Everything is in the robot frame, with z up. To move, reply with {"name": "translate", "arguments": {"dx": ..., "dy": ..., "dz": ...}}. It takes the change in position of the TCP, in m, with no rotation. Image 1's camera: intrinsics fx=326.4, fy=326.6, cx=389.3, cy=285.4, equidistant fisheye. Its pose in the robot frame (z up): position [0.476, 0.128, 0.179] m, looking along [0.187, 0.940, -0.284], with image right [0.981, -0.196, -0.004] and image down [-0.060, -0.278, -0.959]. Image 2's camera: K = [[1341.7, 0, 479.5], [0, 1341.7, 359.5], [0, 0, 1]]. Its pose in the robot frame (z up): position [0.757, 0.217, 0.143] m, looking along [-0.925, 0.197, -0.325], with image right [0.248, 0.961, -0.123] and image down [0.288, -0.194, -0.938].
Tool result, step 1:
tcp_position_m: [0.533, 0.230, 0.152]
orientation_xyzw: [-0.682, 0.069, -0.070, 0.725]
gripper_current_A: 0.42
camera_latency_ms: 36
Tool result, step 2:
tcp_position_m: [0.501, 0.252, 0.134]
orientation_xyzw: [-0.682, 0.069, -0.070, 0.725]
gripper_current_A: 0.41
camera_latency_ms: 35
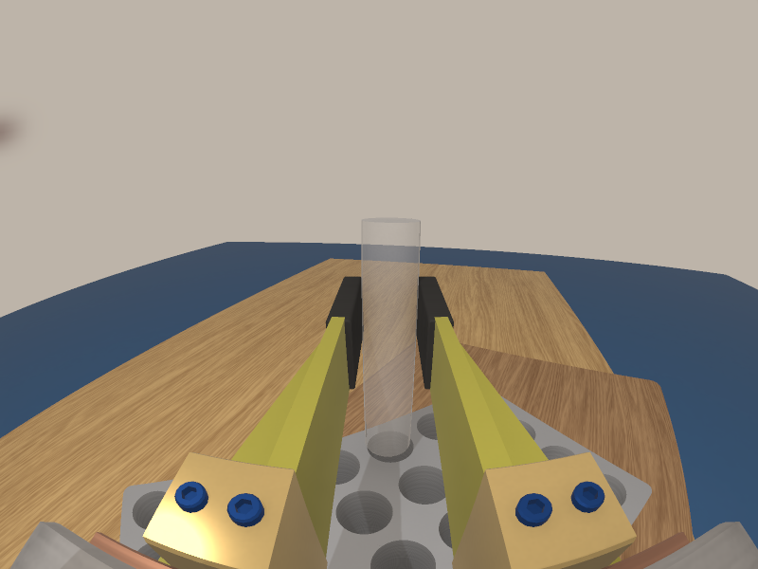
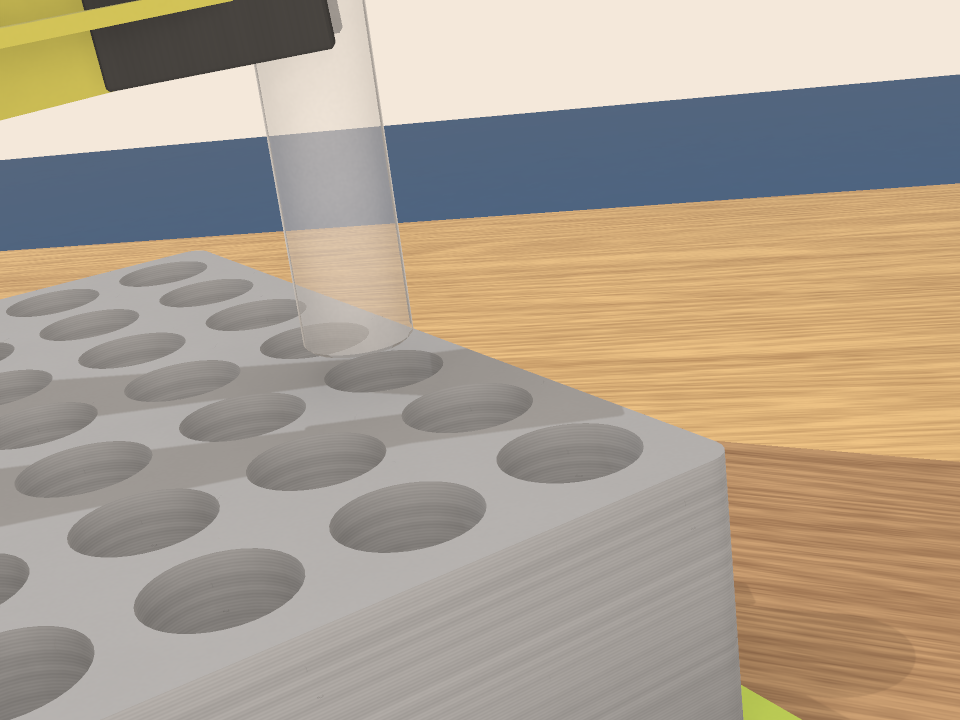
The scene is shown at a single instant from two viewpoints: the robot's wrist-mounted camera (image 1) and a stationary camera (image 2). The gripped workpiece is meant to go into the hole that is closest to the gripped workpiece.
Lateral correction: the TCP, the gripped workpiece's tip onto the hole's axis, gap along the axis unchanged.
{"name": "translate", "arguments": {"dx": 0.002, "dy": 0.004, "dz": 0.000}}
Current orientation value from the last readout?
[-0.682, 0.069, -0.070, 0.725]
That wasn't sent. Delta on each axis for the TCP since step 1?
[-0.032, 0.022, -0.018]
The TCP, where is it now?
[0.501, 0.252, 0.134]
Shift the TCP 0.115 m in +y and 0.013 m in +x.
{"name": "translate", "arguments": {"dx": 0.013, "dy": 0.115, "dz": 0.000}}
